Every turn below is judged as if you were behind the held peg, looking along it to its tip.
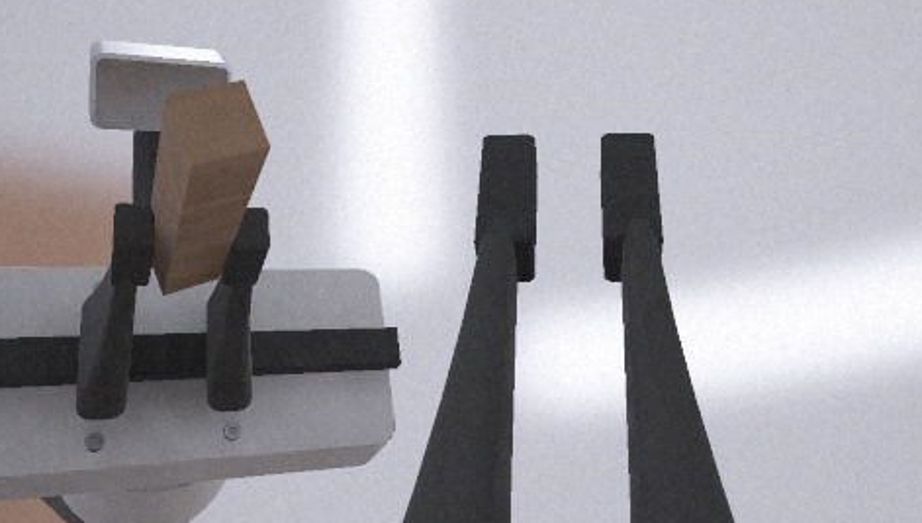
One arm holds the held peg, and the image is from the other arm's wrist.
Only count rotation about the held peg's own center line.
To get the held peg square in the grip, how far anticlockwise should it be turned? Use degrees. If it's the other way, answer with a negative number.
19
